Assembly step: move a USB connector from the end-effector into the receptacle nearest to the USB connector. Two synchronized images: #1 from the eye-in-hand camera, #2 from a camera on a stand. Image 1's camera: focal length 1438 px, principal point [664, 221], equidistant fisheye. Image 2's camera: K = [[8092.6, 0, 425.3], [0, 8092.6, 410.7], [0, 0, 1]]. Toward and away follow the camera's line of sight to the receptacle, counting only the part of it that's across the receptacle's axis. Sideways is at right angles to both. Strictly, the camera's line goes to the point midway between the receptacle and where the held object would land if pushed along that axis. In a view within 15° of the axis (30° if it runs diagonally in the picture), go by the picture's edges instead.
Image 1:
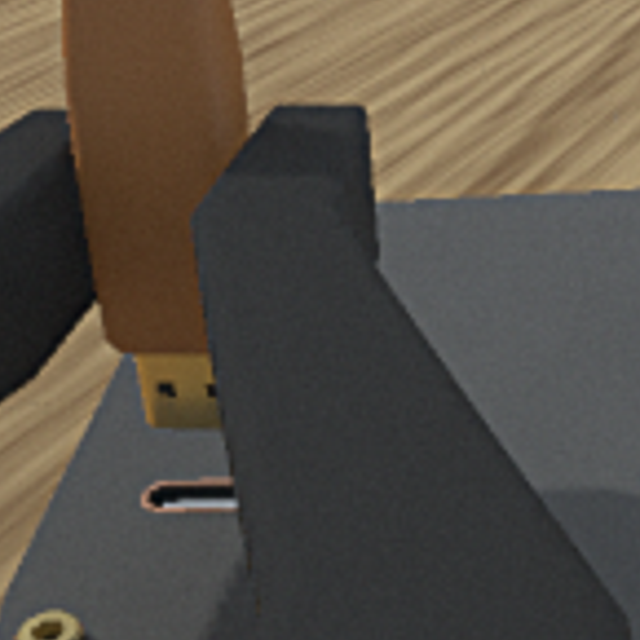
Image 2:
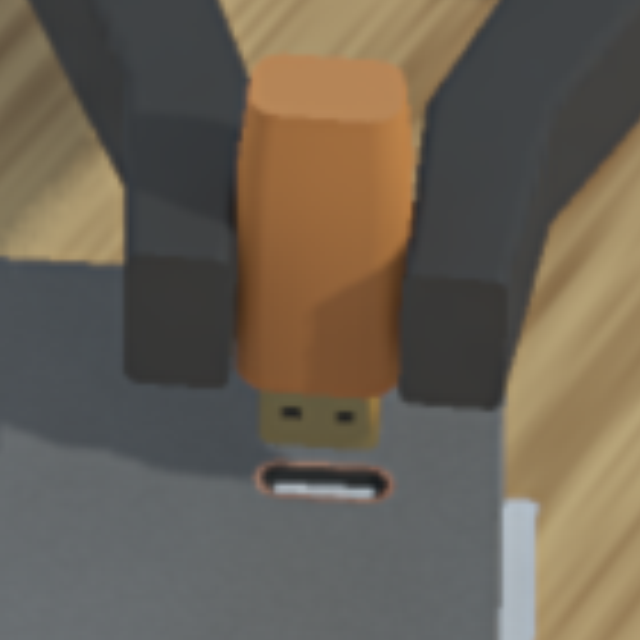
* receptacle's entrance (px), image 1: [204, 495]
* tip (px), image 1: [202, 422]
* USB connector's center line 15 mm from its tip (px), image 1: [172, 224]
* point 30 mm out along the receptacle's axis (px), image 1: [123, 96]
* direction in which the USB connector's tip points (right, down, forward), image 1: [0.00, 0.92, 0.38]
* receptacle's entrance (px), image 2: [324, 481]
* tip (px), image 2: [318, 437]
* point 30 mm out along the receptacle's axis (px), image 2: [347, 143]
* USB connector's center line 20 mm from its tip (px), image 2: [324, 220]
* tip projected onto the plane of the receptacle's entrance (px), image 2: [315, 494]
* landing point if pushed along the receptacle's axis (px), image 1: [216, 484]

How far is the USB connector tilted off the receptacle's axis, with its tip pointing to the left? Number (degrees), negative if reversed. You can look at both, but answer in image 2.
-2

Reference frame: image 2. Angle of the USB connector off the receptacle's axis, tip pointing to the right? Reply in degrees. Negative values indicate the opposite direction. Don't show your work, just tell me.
2

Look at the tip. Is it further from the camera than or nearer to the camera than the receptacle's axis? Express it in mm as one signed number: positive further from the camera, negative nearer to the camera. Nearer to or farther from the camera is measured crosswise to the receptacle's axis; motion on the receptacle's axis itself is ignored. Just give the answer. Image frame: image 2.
-1.4

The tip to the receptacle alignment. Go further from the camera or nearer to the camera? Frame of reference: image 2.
further

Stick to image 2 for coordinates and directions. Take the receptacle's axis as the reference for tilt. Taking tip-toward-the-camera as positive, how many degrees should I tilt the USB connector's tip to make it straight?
3 degrees

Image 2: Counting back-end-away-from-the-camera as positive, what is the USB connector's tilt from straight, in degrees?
-3 degrees
